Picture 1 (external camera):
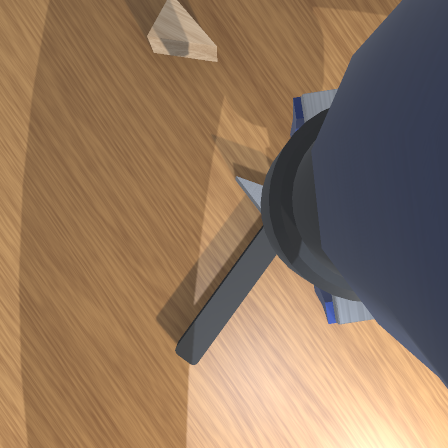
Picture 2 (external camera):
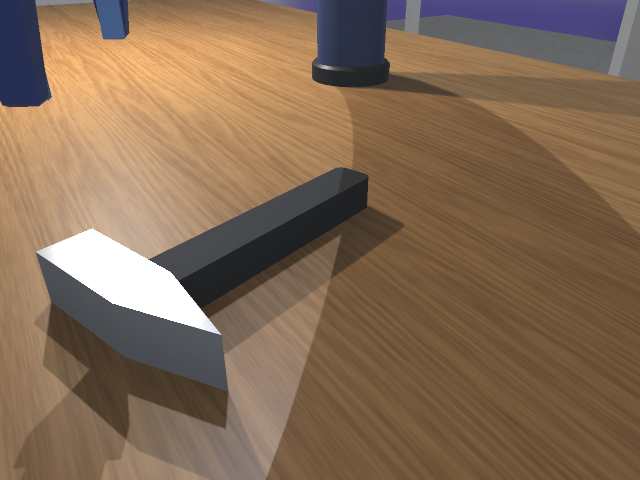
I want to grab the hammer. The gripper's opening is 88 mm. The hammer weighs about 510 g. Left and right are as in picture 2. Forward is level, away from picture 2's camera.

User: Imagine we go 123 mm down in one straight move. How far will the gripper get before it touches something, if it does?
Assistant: About 112 mm
